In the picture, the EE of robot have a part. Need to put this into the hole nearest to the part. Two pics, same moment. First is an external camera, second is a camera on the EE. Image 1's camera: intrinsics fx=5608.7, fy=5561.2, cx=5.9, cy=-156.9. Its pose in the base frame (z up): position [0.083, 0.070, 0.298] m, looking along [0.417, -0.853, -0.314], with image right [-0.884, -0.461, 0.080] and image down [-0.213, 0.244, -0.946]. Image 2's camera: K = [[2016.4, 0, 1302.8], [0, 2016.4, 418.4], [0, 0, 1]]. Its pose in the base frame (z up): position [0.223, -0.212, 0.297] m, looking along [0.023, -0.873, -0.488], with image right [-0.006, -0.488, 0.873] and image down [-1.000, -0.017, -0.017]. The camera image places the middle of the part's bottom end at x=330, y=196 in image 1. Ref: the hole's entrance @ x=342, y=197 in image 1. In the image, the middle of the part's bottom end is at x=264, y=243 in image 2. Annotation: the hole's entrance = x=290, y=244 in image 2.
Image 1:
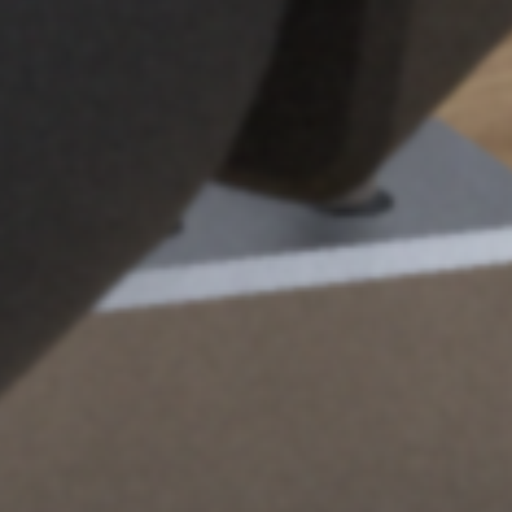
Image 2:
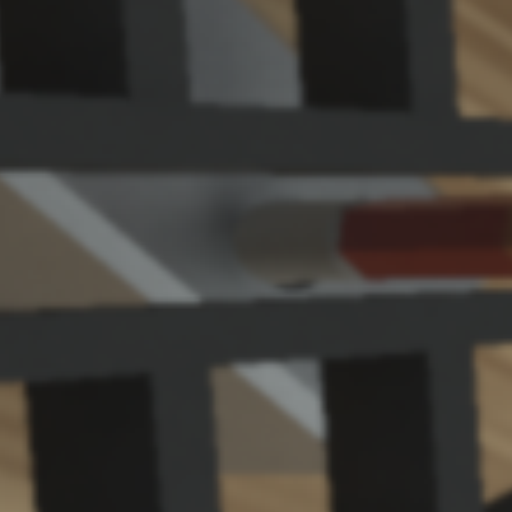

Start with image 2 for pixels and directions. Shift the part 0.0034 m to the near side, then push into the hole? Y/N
No. That move goes the wrong way. Tilt the part's rear end 2° toward the top of the picture, pivoting on its leading end. Shift the part 0.0034 m to the far side. Then guide it straight in.
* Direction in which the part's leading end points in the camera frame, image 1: [-0.12, 0.94, 0.32]
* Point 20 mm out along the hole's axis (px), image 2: x=439, y=230
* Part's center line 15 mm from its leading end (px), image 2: x=376, y=239
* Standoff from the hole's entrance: 0.0013 m
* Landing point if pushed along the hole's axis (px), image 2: x=255, y=243
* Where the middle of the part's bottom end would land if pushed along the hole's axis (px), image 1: x=328, y=211
